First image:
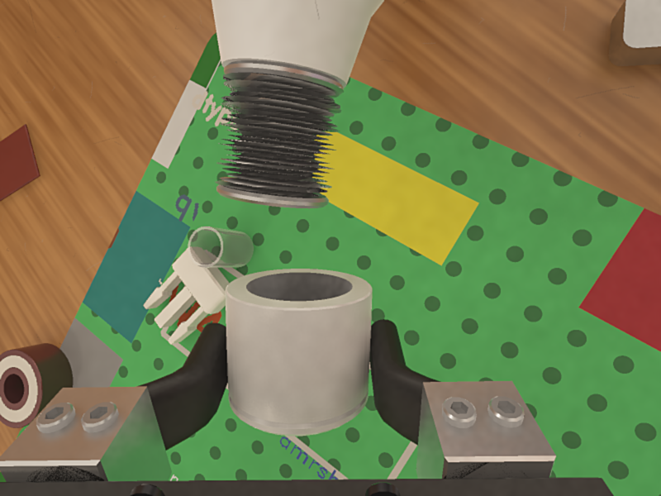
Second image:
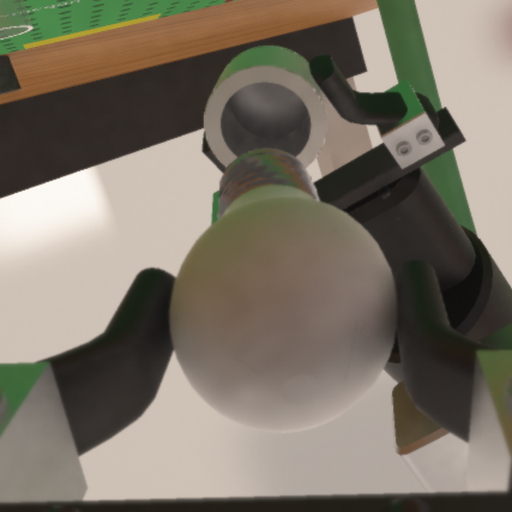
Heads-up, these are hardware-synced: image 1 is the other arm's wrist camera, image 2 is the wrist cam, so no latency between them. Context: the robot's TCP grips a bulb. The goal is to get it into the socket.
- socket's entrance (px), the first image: (300, 284)
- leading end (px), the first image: (273, 199)
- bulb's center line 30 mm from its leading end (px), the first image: (287, 56)
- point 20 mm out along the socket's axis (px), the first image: (300, 208)
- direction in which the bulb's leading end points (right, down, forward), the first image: [-0.13, 0.97, 0.23]
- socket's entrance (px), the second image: (266, 125)
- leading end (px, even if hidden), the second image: (266, 189)
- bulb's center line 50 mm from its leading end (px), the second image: (284, 297)
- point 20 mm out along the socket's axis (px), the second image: (262, 150)
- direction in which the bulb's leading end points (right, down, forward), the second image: [-0.19, -0.35, 0.92]
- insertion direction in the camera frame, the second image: [-0.07, -0.38, 0.92]
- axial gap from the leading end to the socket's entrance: 22.6 mm
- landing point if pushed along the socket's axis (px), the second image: (269, 158)
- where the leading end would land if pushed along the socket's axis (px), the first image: (274, 295)
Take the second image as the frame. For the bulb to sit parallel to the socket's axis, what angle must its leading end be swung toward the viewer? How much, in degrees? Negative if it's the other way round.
2.3
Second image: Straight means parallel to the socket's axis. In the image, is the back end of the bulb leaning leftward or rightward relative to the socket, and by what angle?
Rightward, 6.8°
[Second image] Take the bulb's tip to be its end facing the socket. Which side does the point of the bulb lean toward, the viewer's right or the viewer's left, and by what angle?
The viewer's left, 6.8°
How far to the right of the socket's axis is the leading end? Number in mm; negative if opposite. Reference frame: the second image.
2.5
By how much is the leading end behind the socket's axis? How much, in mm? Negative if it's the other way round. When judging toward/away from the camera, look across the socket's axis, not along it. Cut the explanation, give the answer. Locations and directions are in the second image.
10.4
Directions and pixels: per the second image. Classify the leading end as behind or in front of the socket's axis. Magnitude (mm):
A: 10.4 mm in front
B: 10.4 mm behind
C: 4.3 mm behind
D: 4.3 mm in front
B
